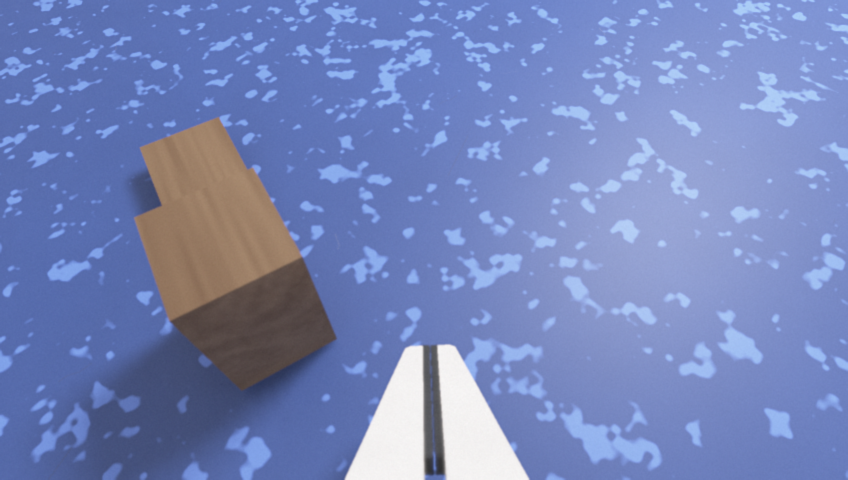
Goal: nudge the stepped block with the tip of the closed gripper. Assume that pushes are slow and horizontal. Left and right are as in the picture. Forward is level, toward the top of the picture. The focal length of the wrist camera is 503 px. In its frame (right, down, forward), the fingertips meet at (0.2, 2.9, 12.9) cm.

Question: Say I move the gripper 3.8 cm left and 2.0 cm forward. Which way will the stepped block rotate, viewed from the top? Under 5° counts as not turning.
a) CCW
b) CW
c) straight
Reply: c

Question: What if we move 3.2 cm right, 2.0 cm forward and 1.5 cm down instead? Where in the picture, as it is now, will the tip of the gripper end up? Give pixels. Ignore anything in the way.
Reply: (534, 305)
